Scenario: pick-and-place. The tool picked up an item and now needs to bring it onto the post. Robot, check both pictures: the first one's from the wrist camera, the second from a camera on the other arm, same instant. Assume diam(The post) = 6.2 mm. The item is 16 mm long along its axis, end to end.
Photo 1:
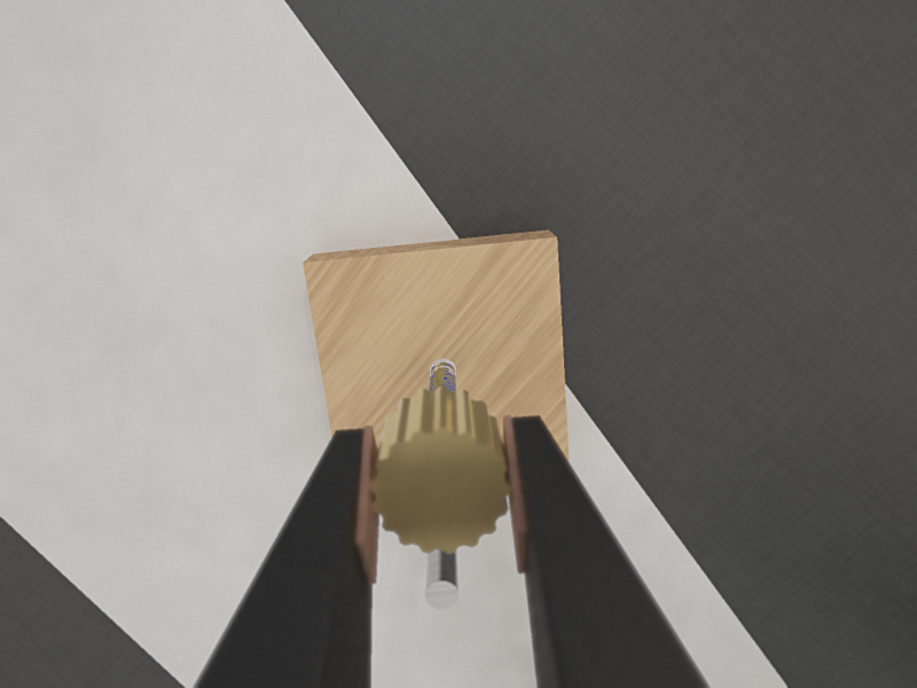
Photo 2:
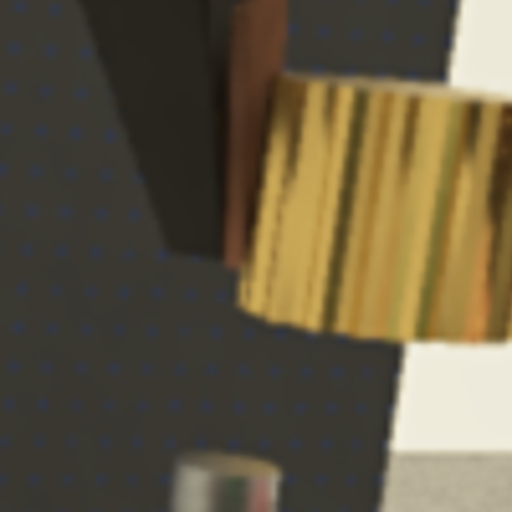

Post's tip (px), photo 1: (442, 595)
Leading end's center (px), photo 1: (441, 442)
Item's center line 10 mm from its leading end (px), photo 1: (440, 472)
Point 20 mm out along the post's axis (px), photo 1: (441, 679)
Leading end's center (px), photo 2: (379, 320)
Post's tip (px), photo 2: (227, 464)
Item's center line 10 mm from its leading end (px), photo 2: (401, 178)
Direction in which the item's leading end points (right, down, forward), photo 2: [-0.09, 0.96, 0.27]
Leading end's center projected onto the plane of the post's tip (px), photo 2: (367, 395)
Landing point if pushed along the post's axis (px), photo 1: (441, 429)
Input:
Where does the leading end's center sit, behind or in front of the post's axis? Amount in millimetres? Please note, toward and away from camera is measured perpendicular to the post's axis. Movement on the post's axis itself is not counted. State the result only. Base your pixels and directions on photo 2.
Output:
32.4 mm behind
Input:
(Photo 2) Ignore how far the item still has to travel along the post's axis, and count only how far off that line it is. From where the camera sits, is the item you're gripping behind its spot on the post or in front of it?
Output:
Behind
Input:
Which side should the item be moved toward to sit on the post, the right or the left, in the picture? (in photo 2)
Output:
left
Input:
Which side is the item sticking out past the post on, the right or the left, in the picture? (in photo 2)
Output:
right
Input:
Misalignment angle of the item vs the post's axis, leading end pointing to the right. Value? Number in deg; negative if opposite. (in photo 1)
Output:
0
